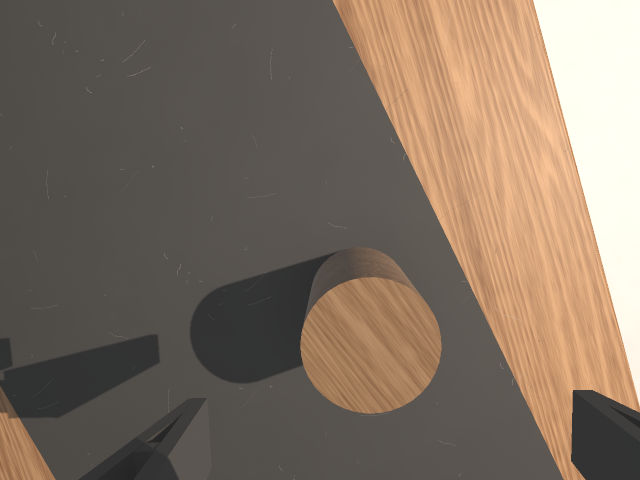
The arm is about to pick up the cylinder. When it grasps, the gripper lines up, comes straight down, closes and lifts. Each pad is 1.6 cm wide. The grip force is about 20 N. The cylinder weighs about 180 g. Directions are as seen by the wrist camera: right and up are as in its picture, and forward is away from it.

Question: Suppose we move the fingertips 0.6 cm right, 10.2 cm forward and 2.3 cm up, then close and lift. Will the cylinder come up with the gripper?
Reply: No.

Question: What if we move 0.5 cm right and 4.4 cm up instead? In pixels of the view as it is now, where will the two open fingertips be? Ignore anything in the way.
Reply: (232, 232) and (595, 220)

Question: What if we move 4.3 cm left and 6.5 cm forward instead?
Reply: (127, 361) and (352, 356)

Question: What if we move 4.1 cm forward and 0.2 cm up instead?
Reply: (239, 374) and (502, 368)
